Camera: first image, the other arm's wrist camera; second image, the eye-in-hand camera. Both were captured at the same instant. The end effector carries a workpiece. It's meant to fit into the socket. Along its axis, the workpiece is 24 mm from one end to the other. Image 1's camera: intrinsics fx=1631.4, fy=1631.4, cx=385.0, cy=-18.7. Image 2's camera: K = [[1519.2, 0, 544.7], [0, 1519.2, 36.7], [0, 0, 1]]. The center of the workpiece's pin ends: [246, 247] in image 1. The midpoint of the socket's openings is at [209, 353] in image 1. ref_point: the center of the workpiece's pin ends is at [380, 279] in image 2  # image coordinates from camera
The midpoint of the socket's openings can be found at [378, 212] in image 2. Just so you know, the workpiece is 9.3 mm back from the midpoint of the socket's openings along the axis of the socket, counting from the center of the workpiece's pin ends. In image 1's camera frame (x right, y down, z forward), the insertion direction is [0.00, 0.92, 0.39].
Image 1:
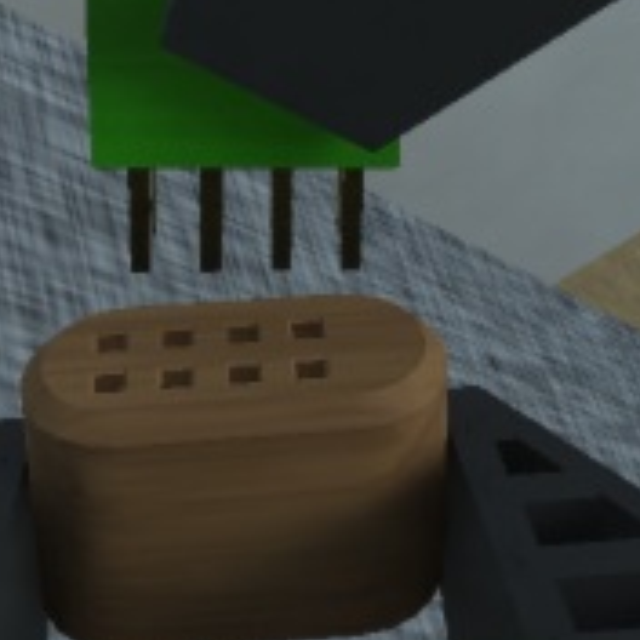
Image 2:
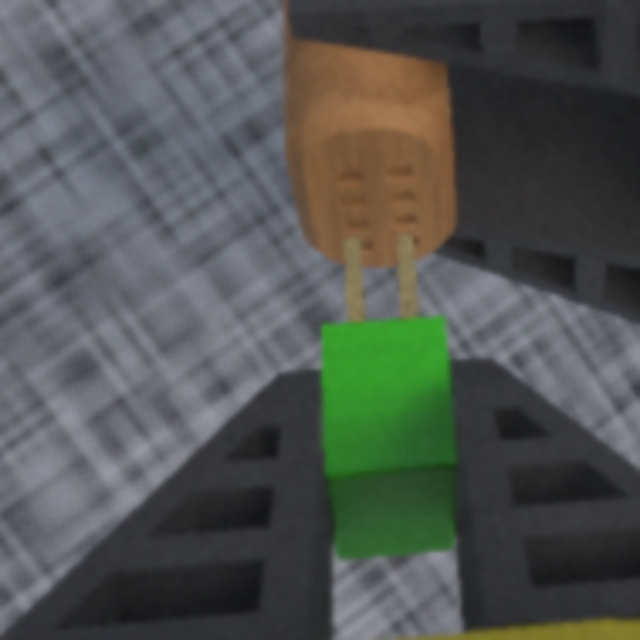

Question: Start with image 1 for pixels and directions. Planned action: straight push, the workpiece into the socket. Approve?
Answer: No. Tilt the workpiece's rear end 2.2° left, pivoting on its leading end. Twist it 2.2° counterclockwise, as seen from its rear end. Move the workpiece 3.2 mm left. Then guide it straight in.

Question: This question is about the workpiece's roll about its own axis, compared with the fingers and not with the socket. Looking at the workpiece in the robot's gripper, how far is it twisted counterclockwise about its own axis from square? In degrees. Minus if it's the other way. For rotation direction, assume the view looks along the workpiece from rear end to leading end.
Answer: 0.0
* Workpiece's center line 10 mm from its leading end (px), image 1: [247, 129]
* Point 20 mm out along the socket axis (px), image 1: [197, 123]
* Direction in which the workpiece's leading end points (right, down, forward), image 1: [-0.04, 0.92, 0.39]
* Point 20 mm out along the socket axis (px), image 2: [388, 392]
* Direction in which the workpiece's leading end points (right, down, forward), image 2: [-0.11, -0.79, 0.60]
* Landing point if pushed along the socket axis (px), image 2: [376, 198]
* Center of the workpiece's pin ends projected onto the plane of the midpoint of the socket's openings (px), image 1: [250, 350]
